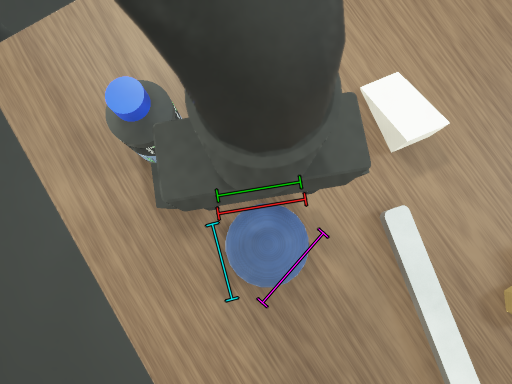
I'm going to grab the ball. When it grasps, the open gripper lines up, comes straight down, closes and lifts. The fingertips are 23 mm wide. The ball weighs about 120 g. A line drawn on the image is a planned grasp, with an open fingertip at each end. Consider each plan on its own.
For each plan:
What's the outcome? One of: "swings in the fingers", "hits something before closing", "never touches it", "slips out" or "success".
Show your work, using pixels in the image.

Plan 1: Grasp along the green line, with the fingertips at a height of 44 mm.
Open fingertips: (217, 195) and (300, 182)
Way in: clear.
Between the pads: nothing. They close 2 mm to the side of it.
Answer: never touches it

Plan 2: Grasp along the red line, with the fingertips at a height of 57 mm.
Open fingertips: (218, 213) and (305, 199)
Way in: clear.
The fingers overlap it by 8 mm from their tips.
They meet a corner or a slope.
That's too steep for friction to hold.
Answer: slips out
